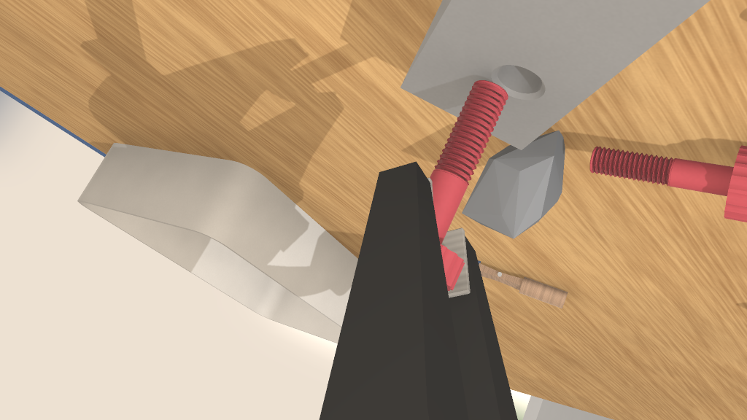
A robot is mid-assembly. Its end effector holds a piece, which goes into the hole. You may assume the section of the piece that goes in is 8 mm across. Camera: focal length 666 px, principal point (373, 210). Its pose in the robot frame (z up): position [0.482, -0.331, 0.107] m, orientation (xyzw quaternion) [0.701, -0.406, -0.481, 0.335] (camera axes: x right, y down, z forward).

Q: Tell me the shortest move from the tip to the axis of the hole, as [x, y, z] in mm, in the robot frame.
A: [4.0, -3.8, 0.0]
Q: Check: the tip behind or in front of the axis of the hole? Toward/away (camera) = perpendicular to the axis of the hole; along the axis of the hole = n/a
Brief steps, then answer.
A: Tip at (491, 89), hole at (517, 83)
Gap along the axis ≈ 1.8 mm
Pushed straight in, it lands at (494, 82)
Its miss has a component of 8.5 px away from the viewer
Scale that way ≈ 2.66 px/mm
Offset = 8.5 / 2.66 = 3.2 mm
So: behind
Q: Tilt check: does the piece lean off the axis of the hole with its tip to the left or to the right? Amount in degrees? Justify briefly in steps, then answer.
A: Tip at (491, 89)
20 mm back along its center line: (452, 173)
If it were straight, that would be at (456, 170)
The difference has a component of 2.6 px to the left
At about 4.97 px/mm, that's 2.6 / 4.97 = 0.5 mm
Its tail end leans asin(0.5 / 20) = 1° that way, so its tip points to the right
So: right, 1°
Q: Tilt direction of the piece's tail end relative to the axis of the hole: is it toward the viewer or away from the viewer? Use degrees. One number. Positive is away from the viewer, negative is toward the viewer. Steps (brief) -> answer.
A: If it were straight, the piece would be seen about 58° from end-on
It's seen about 66° from end-on
Its tail end leans 66 - 58 = 8° away from the viewer, so its tip points toward the viewer
So: 8
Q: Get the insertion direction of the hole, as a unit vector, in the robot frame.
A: [0.00, 0.00, -1.00]
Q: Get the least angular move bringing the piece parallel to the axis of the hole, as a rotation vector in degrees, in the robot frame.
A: [0, 8, 0]
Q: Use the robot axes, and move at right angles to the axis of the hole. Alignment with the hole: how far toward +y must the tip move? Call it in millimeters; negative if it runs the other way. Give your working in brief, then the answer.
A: Move to the right ≈ 4.5 mm, along [0.20, -0.98, 0.00]
Move away from the viewer ≈ -3.2 mm, along [-0.98, -0.20, 0.00]
y: 4.5 × -0.98 + -3.2 × -0.2 = -3.8 mm
So: -3.8
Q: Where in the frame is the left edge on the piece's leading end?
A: (474, 82)
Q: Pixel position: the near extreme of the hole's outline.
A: (523, 70)
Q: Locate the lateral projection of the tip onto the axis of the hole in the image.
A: (514, 90)
